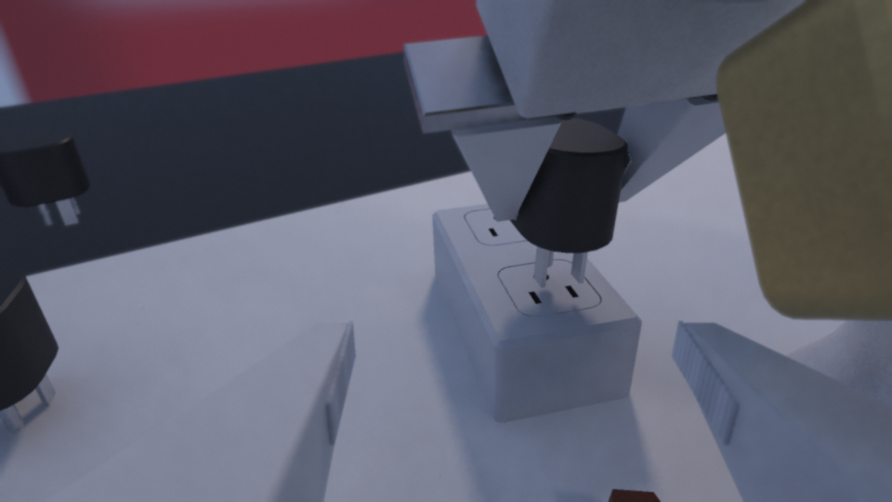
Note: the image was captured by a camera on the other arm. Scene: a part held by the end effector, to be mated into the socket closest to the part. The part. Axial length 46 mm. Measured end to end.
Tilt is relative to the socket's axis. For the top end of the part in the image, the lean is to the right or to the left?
right
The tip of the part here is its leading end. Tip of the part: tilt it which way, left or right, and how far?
2° to the right
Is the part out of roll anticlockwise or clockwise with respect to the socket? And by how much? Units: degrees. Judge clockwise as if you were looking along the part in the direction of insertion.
0°
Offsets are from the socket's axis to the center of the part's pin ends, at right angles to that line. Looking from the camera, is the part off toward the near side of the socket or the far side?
Near side
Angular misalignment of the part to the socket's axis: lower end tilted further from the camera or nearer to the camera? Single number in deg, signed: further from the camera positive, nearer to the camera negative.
-3
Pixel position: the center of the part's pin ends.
(552, 273)
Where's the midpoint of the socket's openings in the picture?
(547, 286)
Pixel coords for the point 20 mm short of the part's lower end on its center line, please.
(558, 216)
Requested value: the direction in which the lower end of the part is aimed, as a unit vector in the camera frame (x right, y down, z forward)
[-0.02, 0.89, 0.46]
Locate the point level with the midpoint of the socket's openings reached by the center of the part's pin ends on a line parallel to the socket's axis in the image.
(550, 290)
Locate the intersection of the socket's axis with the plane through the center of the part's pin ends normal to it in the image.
(548, 269)
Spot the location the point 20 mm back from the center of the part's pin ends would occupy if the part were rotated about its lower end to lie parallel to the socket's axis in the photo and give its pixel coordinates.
(555, 218)
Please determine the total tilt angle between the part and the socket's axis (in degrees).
4°
